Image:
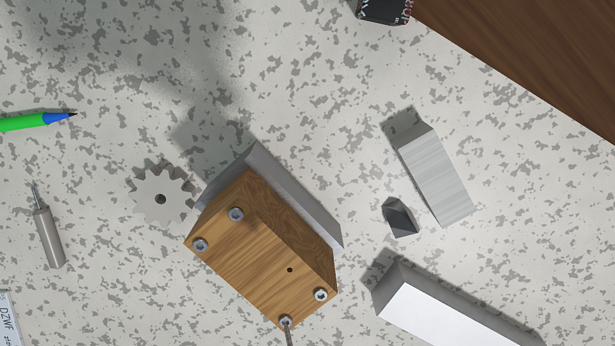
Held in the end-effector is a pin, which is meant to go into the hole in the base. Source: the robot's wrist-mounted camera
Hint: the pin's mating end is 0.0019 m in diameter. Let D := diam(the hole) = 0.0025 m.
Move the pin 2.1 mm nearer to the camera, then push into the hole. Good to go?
Not yet. That move goes the wrong way. Swing the pin's tail end 12° to the left, pivoting on its tip. Shift the pin 2.1 mm further from the camera. Then slide it straight in.
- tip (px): (285, 323)
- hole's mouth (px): (289, 270)
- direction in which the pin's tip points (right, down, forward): [-0.20, -0.31, 0.93]
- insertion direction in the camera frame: [0.00, -0.32, 0.95]
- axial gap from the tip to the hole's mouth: 36.9 mm
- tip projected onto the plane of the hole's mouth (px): (289, 265)
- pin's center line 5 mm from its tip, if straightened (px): (284, 333)
